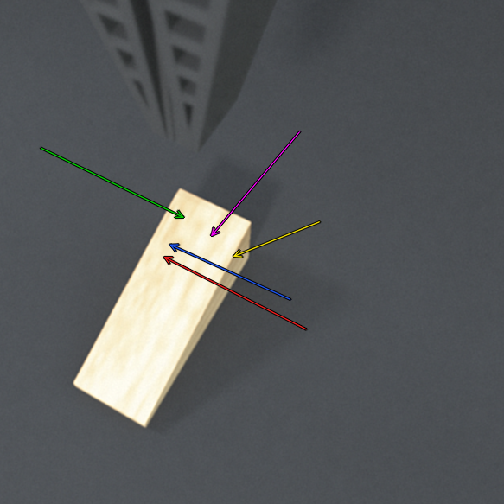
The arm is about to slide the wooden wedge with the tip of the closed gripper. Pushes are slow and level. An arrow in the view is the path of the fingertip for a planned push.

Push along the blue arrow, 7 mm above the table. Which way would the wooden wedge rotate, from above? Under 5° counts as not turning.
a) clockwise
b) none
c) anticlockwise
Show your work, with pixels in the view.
The push goes from [290, 299] to [170, 244].
In the view, it goes mostly left.
The center of mass is at [177, 288].
The push's line passes above the center of mass.
Pushing left, above the center of mass, turns it counterclockwise.
Answer: c
